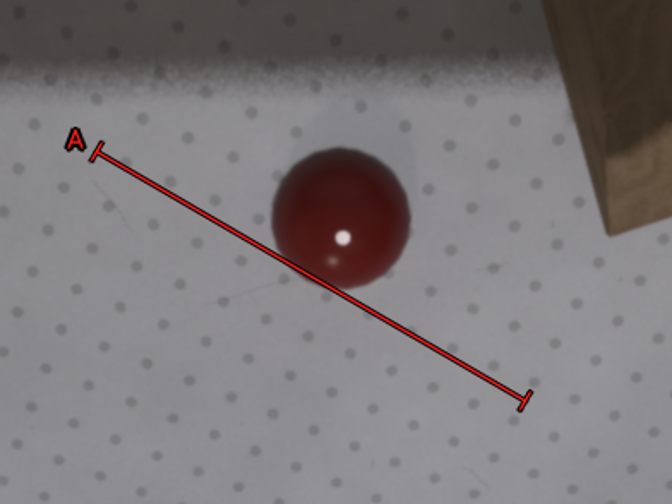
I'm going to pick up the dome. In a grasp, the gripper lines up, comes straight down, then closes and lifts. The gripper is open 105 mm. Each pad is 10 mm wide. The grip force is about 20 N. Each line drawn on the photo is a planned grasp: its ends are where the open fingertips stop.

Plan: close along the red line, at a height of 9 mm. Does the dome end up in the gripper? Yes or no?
No
